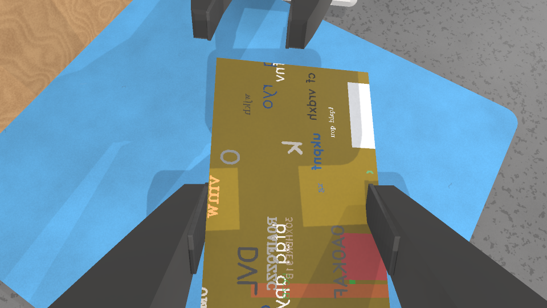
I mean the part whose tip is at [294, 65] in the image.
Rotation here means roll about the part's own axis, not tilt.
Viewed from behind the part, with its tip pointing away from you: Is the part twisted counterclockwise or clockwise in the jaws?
clockwise
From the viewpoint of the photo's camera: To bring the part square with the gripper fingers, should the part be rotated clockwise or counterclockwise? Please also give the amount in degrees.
9° counterclockwise
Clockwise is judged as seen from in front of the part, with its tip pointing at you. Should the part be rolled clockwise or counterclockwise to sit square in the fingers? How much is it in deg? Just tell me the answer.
9° clockwise
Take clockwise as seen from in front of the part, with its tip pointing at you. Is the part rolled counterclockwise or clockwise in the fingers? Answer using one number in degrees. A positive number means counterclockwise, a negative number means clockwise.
9
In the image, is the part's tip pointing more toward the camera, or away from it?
away
